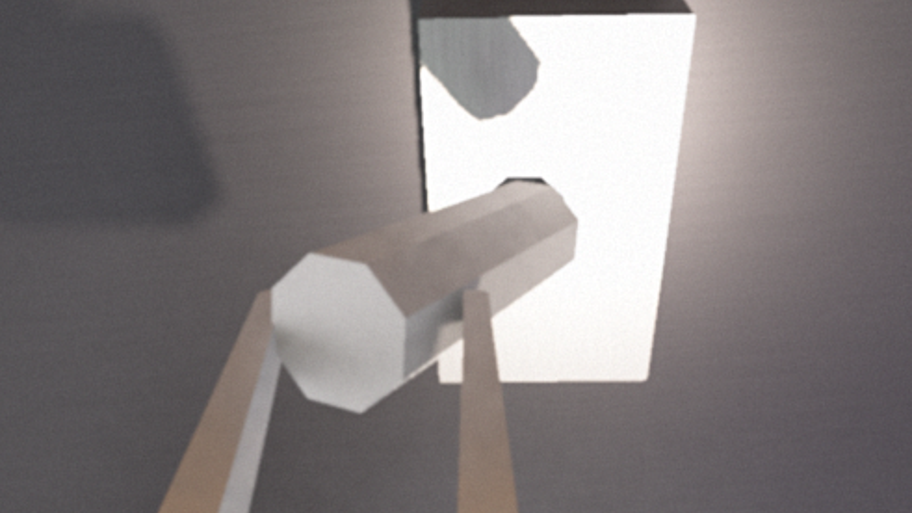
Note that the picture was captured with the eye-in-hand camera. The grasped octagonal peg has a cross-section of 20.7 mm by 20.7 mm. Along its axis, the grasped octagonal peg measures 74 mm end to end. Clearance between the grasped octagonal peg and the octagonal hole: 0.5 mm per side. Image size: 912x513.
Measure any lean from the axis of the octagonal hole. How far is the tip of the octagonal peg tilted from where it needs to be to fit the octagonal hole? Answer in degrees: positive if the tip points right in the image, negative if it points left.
+22°
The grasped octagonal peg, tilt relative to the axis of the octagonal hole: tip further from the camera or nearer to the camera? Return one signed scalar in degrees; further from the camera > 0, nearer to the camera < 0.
23
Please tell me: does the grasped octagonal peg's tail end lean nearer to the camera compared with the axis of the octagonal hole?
yes
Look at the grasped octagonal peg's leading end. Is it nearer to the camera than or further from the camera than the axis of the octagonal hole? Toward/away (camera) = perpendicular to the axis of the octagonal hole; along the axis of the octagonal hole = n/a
nearer
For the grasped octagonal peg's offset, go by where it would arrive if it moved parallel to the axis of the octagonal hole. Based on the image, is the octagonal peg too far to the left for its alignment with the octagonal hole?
No
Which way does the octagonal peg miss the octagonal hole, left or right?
right
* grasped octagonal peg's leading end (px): (531, 232)
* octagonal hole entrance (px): (523, 212)
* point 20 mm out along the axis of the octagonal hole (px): (526, 254)
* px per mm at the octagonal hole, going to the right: 3.8
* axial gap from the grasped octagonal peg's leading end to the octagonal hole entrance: 39 mm
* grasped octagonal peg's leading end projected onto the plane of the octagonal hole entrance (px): (523, 148)
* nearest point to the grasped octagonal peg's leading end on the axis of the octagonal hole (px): (530, 301)
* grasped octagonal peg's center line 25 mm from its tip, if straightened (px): (537, 303)
